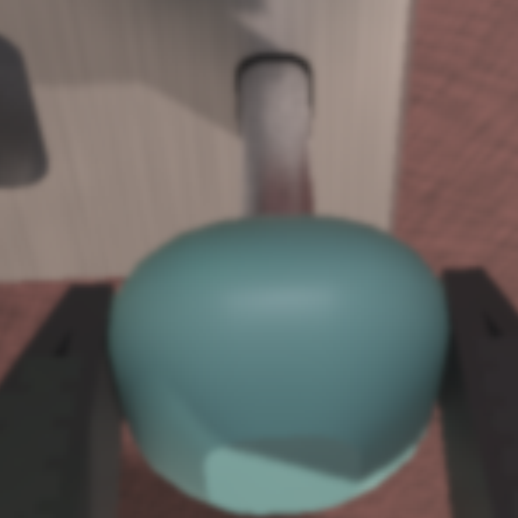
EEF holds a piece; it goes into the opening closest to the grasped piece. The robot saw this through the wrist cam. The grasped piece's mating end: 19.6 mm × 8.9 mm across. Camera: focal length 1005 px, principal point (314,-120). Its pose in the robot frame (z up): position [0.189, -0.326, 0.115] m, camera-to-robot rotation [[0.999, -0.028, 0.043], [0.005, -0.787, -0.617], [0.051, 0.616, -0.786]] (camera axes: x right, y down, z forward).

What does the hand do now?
It's lined up and straight, so guide it straight in.

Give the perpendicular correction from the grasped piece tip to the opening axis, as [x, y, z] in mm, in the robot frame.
[0.0, 0.0, 0.0]

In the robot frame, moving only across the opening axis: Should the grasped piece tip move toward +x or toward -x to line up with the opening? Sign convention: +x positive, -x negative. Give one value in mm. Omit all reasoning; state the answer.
0.0

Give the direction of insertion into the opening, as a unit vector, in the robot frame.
[0.00, 0.00, -1.00]
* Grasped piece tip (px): (274,107)
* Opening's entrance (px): (274,104)
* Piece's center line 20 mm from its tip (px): (277,237)
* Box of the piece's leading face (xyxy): [242, 61, 305, 149]
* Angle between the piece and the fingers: 0.0°
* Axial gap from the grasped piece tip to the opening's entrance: 0.4 mm
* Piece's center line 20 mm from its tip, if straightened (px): (277,237)
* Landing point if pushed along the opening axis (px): (274,104)
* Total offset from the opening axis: 0.0 mm
